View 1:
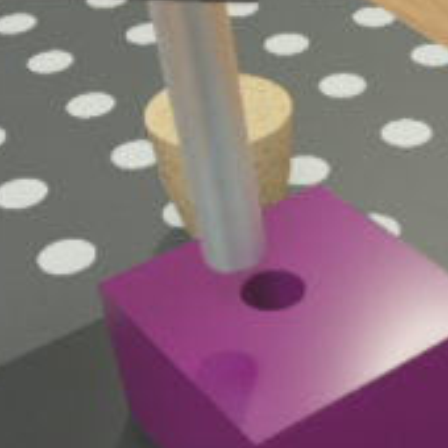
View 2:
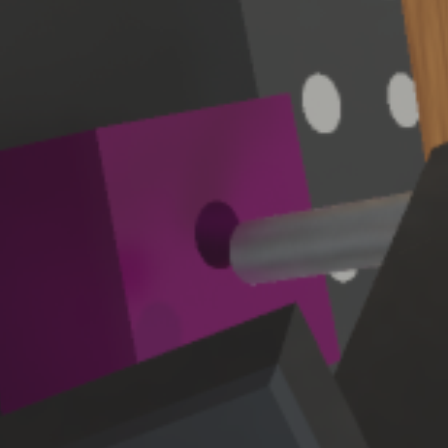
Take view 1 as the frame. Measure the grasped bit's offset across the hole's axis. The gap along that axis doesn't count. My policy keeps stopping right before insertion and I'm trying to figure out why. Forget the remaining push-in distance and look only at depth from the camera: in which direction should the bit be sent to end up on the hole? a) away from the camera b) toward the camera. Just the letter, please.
a

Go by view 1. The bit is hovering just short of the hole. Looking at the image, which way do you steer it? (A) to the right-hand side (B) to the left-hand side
A

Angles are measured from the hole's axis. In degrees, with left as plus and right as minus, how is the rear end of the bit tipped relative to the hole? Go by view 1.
+3°
